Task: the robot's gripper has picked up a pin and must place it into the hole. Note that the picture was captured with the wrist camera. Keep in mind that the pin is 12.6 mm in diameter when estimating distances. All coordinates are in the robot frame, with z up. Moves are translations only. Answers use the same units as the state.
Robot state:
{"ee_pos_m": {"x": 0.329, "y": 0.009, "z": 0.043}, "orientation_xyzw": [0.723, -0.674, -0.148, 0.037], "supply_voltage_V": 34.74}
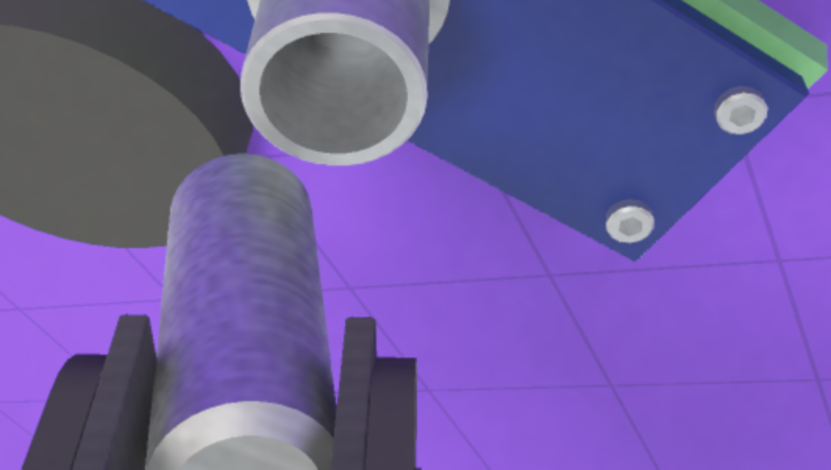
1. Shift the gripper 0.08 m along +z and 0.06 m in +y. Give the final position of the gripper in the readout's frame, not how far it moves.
{"x": 0.329, "y": 0.069, "z": 0.123}
